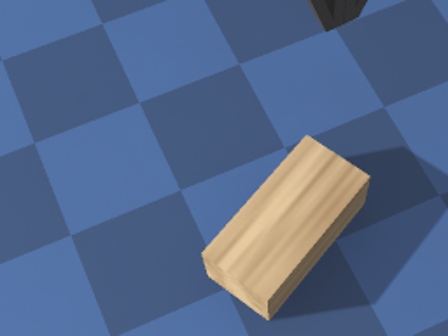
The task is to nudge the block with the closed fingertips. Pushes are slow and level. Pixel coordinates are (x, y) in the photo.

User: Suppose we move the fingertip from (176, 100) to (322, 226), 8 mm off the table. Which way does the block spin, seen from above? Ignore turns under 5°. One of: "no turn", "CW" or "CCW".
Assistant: CW
